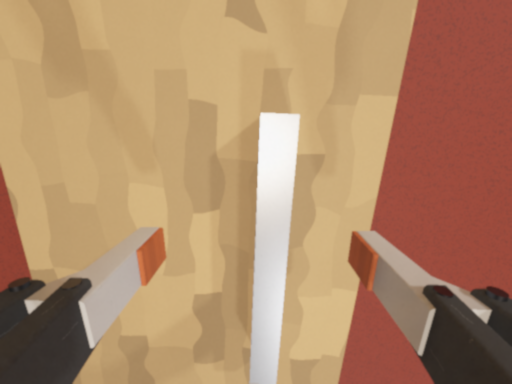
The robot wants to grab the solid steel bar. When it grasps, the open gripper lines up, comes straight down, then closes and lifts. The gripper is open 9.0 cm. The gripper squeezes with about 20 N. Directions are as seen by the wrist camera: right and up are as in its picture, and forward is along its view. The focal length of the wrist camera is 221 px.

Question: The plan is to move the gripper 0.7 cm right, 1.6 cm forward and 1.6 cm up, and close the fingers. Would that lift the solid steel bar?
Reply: Yes

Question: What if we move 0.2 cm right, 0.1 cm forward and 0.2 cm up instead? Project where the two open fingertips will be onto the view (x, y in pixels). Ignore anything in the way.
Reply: [170, 237] and [353, 240]

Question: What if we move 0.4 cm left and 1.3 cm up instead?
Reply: [156, 216] and [340, 219]
